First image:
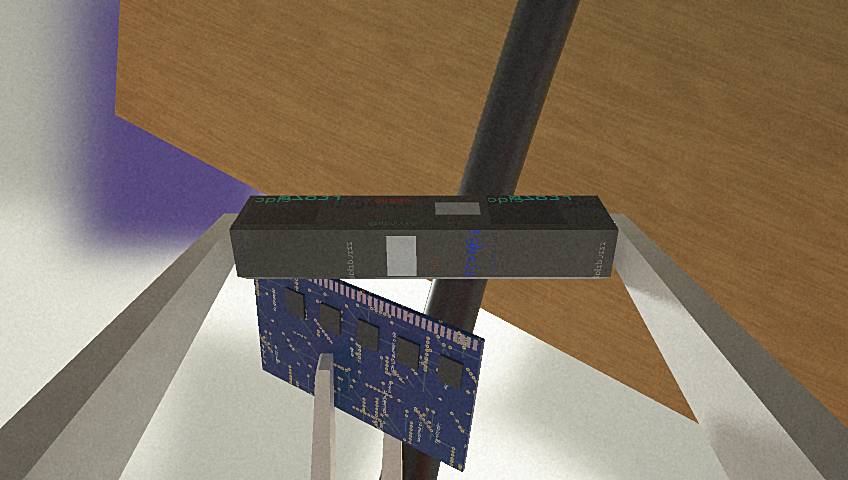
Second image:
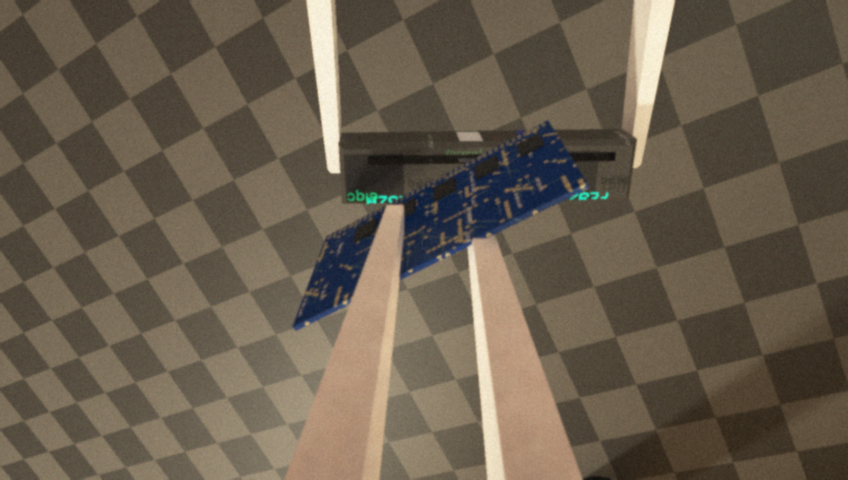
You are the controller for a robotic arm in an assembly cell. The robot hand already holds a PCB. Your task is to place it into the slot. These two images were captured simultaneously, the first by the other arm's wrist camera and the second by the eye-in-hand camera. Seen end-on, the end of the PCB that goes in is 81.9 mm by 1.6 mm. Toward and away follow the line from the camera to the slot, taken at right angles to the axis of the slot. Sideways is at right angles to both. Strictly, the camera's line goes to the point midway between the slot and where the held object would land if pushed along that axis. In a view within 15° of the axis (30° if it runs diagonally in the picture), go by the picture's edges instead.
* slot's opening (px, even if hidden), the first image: x=428, y=271
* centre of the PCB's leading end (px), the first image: x=357, y=287
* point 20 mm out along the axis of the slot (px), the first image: x=428, y=329
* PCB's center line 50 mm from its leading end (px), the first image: x=356, y=408
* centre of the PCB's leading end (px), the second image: x=432, y=182
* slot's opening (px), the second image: x=492, y=158
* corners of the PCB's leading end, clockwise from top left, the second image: x=330, y=233, x=542, y=122, x=544, y=126, x=333, y=237
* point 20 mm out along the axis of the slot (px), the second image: x=502, y=176
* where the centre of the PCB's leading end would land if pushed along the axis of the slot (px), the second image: x=431, y=174
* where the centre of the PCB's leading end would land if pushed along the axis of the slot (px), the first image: x=355, y=261

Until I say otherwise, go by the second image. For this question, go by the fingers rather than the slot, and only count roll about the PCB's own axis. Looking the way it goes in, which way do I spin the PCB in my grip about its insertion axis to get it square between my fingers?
Clockwise

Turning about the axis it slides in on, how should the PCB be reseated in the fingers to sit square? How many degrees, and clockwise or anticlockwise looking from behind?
30 degrees clockwise

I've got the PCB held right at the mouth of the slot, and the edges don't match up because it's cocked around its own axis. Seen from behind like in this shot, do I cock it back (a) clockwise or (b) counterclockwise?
a

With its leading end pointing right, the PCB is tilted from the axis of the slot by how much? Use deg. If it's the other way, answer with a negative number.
5

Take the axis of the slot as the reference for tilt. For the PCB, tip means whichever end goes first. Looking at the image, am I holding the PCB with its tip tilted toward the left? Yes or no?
No

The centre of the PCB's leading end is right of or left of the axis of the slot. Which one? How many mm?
left, 21.2 mm

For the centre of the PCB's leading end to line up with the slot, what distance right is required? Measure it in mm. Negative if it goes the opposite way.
21.2

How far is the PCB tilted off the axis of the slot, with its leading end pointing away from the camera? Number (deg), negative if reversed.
-1

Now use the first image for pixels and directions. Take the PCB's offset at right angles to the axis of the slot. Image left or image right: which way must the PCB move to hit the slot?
Image right

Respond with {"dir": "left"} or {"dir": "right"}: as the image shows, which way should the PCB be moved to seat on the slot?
{"dir": "right"}
